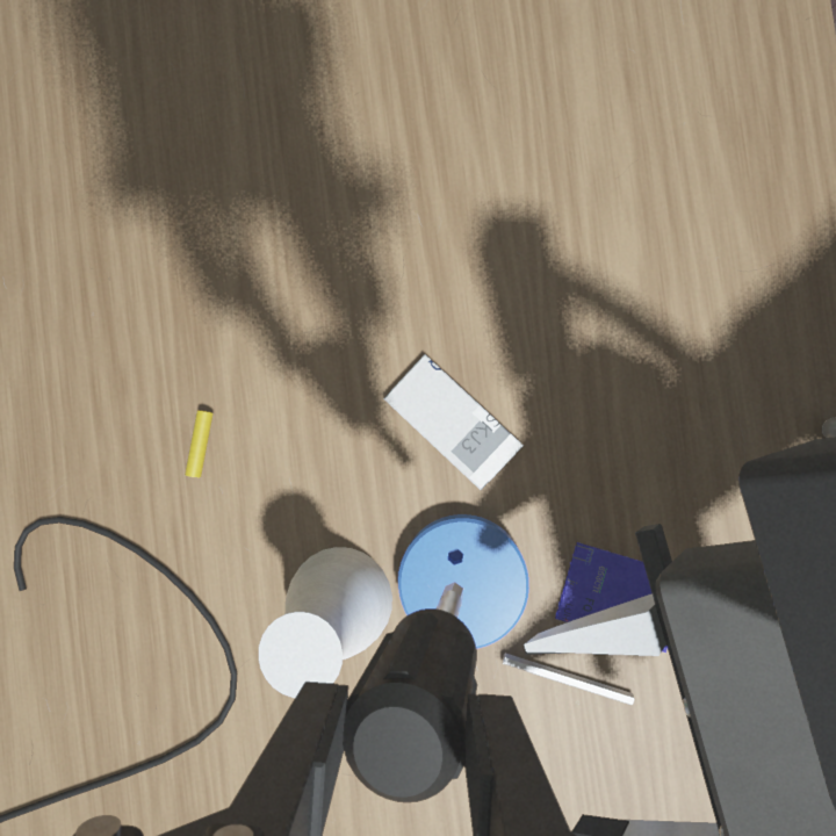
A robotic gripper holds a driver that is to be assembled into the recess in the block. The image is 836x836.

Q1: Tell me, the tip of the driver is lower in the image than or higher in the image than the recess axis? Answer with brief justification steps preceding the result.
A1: Tip at (454, 591), recess at (455, 556)
Gap along the axis ≈ 62.6 mm
Pushed straight in, it lands at (456, 553)
Its miss has a component of 3.2 px up in the image
Scale that way ≈ 2.31 px/mm
Offset = 3.2 / 2.31 = 1.4 mm
Answer: Higher
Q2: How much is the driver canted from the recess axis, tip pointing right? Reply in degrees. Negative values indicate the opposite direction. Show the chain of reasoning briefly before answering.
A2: Tip at (454, 591)
50 mm back along its center line: (432, 653)
If it were straight, that would be at (451, 645)
The difference has a component of 19.4 px left
At about 4.03 px/mm, that's 19.4 / 4.03 = 4.8 mm
Its rear end leans asin(4.8 / 50) = 6° that way, so its tip points right
Answer: 6
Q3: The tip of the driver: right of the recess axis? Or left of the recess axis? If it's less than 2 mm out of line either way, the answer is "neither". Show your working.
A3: Tip at (454, 591), recess at (455, 556)
Gap along the axis ≈ 62.6 mm
Pushed straight in, it lands at (456, 553)
Its miss has a component of 0.7 px right
Scale that way ≈ 2.3 px/mm
Offset = 0.7 / 2.3 = 0.3 mm
Answer: neither
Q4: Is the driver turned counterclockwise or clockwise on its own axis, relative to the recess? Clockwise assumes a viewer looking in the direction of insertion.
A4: Counterclockwise
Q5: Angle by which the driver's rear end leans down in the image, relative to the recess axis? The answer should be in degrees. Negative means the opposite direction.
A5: 3
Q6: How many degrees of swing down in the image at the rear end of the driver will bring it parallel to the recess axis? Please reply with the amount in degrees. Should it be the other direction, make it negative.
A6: -3
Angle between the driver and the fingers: 9°
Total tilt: 6°
